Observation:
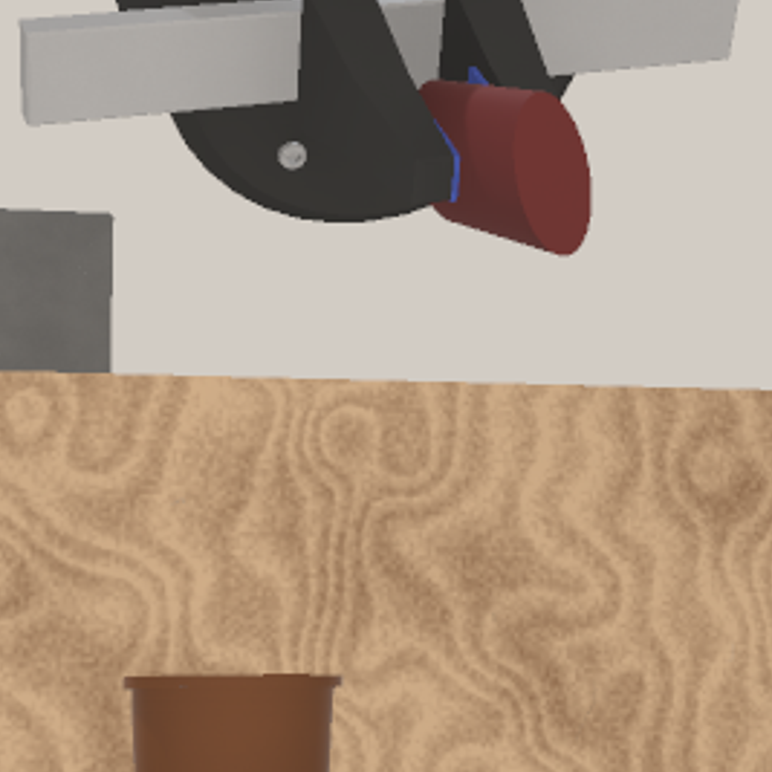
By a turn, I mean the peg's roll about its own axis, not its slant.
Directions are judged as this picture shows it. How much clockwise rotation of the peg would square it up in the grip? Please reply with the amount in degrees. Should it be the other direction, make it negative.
7
